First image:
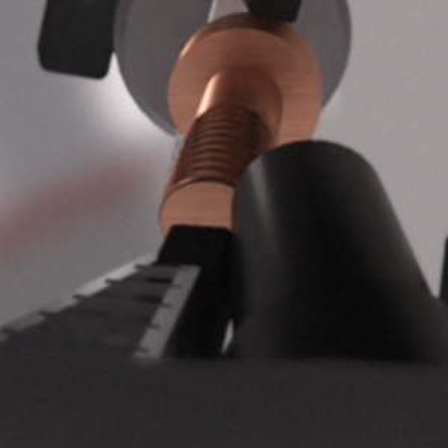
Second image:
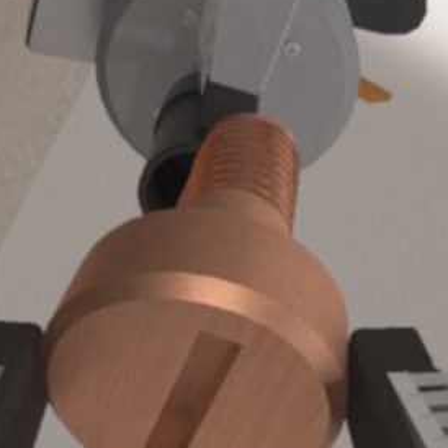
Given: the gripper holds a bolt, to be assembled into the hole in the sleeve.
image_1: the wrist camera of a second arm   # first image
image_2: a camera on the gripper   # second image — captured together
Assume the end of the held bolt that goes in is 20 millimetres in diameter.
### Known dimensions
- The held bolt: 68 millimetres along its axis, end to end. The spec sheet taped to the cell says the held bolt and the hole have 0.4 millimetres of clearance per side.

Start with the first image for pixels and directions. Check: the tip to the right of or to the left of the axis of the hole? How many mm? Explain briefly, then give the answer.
Tip at [211, 226], hole at [308, 209]
Gap along the axis ≈ 9.2 mm
Pushed straight in, it lands at [210, 255]
Its miss has a component of 101.7 px to the left
Scale that way ≈ 6.29 px/mm
Offset = 101.7 / 6.29 = 16.2 mm
=> Left, 16.2 mm

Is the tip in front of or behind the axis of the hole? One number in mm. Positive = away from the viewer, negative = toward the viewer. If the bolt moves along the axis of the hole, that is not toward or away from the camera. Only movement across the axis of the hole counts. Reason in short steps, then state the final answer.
The first image: tip at [211, 226], hole at [308, 209]
The second image: tip at [250, 157], hole at [193, 196]
Let g be the gap along the axis, d the offset away from the first image's camera, and s the offset to the right in the first image
s ≈ -16.2 mm
In the first image it looks 0.4 mm out along the axis: 0.5 g - 0.85 d - 0.14 s = 0.4
In the second image it looks 9.7 mm across the axis (right is positive): 0.99 d - 0.14 s = 9.7
Solving: g = 9.0 mm, d = 7.5 mm
=> +7.5

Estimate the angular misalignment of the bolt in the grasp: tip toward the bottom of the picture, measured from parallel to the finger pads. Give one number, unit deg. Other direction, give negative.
+10

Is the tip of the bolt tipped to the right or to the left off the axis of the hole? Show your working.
Tip at [211, 226]
50 mm back along its center line: [242, 106]
If it were straight, that would be at [218, 120]
The difference has a component of 25.2 px to the right
At about 4.11 px/mm, that's 25.2 / 4.11 = 6.1 mm
Its rear end leans asin(6.1 / 50) = 7° that way, so its tip points to the left
=> Left

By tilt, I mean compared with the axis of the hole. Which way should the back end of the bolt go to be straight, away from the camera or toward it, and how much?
Away from the camera, 4 degrees.

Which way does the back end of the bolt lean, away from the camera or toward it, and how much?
Toward the camera, 4 degrees.

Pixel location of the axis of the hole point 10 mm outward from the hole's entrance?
[302, 180]

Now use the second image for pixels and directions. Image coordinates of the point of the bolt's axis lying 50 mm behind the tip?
[209, 317]

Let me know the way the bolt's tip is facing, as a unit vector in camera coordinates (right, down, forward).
[0.18, -0.41, 0.89]

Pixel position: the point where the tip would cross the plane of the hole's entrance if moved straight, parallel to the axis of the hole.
[251, 141]

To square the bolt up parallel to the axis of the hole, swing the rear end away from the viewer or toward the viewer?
Toward

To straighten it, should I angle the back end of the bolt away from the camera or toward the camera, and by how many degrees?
Toward the camera, 6 degrees
